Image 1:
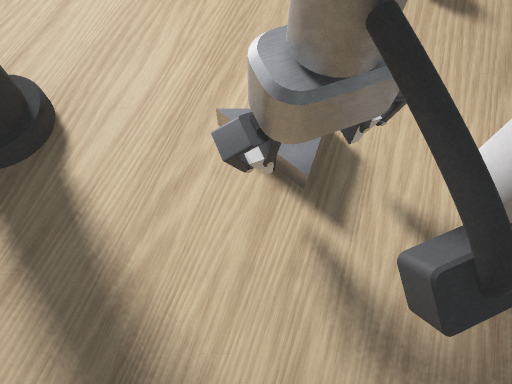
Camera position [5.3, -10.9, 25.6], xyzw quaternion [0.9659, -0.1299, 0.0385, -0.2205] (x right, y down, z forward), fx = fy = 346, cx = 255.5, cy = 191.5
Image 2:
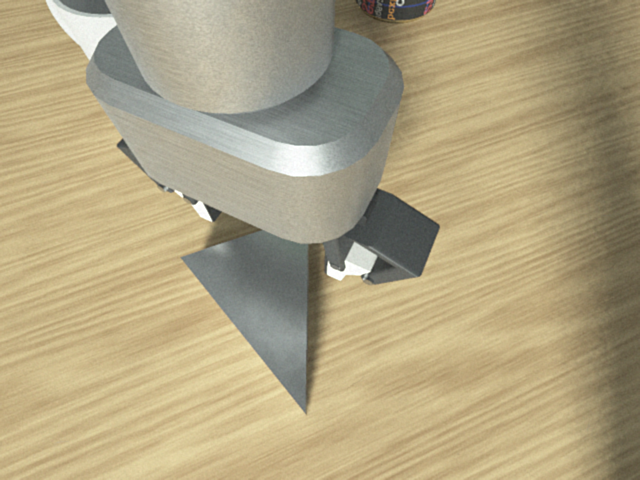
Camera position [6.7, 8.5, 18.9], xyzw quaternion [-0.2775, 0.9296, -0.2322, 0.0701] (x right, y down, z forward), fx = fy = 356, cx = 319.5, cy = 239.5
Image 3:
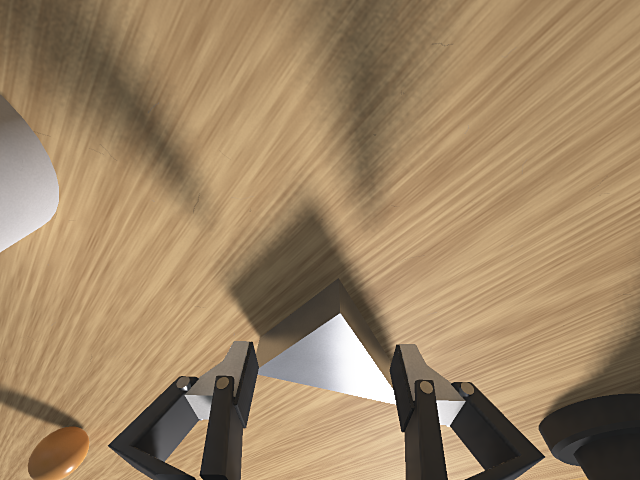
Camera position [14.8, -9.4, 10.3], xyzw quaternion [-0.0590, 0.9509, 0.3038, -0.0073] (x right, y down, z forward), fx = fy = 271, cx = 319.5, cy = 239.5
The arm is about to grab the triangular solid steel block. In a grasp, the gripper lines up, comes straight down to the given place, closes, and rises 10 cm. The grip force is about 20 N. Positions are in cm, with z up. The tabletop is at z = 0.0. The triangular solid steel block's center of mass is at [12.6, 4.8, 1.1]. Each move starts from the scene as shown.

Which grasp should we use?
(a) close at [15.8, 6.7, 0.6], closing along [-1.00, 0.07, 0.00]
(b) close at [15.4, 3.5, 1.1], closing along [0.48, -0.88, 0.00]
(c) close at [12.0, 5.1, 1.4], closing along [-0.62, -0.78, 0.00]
(c)
